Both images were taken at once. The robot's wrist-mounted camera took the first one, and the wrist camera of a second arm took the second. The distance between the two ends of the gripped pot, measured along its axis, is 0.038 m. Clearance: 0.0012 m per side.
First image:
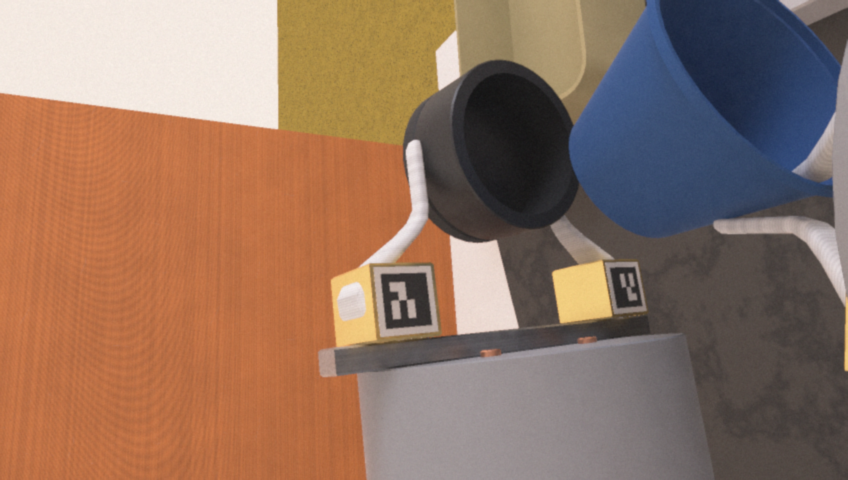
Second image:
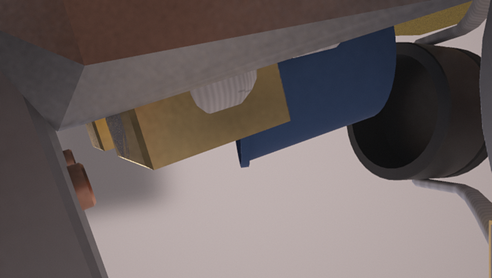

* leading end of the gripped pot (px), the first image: (630, 171)
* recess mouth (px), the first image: (521, 142)
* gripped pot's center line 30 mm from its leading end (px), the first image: (733, 94)
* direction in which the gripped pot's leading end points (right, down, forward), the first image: [-0.39, 0.43, 0.81]
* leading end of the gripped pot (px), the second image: (362, 54)
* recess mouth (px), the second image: (387, 112)
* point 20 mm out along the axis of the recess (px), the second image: (338, 110)
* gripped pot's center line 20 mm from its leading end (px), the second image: (293, 61)
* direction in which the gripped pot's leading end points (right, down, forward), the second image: [0.99, -0.12, 0.05]
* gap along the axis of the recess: 20.7 mm
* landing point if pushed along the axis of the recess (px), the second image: (418, 59)
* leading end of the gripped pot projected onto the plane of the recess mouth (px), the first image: (566, 191)
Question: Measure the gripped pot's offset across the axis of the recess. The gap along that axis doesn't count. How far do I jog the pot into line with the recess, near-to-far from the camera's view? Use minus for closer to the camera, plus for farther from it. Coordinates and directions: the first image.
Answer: -10.2 mm
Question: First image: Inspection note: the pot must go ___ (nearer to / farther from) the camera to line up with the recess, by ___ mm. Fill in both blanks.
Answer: Nearer to, 10.2 mm
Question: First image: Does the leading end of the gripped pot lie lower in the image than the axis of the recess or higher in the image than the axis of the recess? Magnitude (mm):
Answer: lower, 16.7 mm
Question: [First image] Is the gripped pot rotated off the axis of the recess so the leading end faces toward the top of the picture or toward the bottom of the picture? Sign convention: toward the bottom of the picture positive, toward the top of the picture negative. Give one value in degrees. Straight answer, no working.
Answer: +17
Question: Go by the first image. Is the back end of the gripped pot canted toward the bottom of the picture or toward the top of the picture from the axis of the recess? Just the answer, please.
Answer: up
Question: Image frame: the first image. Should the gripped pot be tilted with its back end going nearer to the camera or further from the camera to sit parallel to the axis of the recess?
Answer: further
